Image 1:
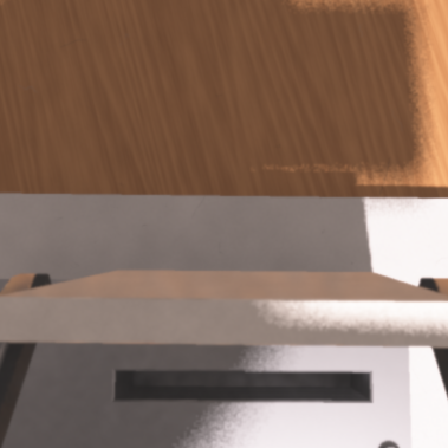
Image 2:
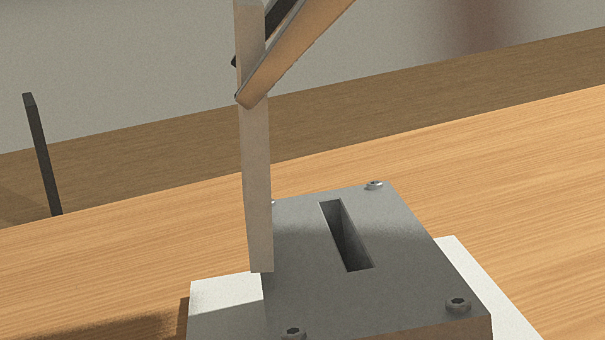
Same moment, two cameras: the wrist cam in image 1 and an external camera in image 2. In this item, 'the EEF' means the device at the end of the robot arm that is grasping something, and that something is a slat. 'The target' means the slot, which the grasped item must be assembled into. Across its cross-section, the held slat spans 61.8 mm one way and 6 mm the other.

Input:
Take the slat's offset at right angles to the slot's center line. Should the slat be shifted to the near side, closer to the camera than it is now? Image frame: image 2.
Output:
No
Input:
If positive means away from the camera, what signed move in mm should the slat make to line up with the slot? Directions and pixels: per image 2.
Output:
+1 mm
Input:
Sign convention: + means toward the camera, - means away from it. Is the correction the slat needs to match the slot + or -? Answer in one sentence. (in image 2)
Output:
The correction is -.
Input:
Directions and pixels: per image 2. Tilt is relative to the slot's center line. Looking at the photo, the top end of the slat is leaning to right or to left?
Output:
right
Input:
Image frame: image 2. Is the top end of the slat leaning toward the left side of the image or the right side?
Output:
Right side
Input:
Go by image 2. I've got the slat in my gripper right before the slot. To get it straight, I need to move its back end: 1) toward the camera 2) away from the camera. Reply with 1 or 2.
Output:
2
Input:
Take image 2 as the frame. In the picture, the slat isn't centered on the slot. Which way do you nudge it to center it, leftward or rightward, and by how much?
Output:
Rightward, 25 mm
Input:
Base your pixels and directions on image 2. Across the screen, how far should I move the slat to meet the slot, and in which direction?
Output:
25 mm to the right
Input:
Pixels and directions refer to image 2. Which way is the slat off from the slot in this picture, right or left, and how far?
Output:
Left, 25 mm
